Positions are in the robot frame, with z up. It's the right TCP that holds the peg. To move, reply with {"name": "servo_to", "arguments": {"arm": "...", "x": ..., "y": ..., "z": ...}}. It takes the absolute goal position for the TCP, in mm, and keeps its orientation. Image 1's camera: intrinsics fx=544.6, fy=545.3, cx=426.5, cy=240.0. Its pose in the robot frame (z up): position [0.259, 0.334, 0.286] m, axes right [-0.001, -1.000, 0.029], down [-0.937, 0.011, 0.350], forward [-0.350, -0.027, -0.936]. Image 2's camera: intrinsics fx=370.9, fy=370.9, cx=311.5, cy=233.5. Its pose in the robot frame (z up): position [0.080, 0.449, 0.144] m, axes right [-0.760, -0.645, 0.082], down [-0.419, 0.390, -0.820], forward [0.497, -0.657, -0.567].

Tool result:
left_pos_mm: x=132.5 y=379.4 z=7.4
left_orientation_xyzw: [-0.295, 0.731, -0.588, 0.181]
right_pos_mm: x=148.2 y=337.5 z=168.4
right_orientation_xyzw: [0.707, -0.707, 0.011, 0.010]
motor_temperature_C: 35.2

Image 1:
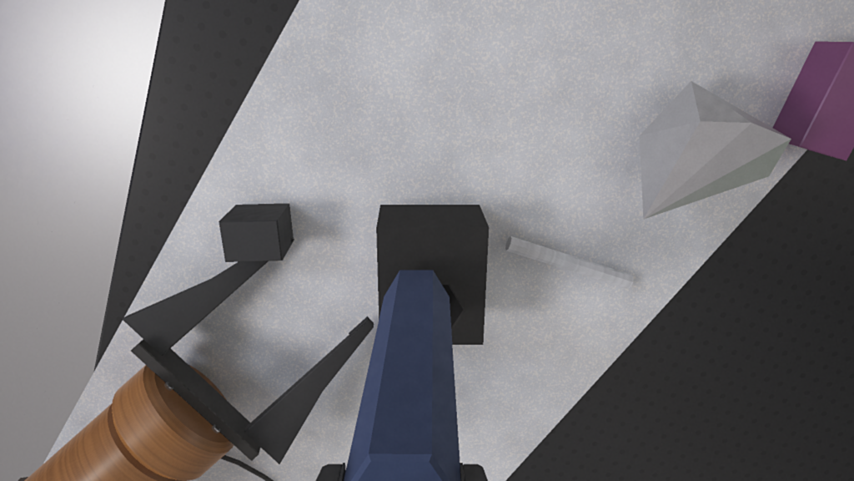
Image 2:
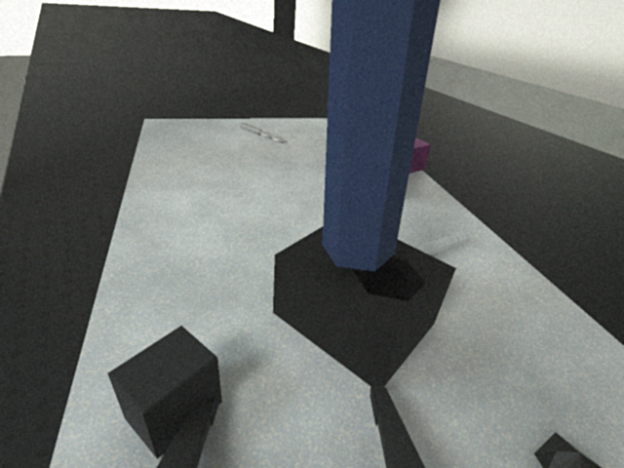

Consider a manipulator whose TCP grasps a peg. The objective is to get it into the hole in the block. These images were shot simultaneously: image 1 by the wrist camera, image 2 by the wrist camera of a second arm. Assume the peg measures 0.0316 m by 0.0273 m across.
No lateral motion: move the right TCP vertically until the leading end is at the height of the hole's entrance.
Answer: {"name": "servo_to", "arguments": {"arm": "right", "x": 148.2, "y": 337.5, "z": 158.7}}
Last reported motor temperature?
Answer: 35.2 C
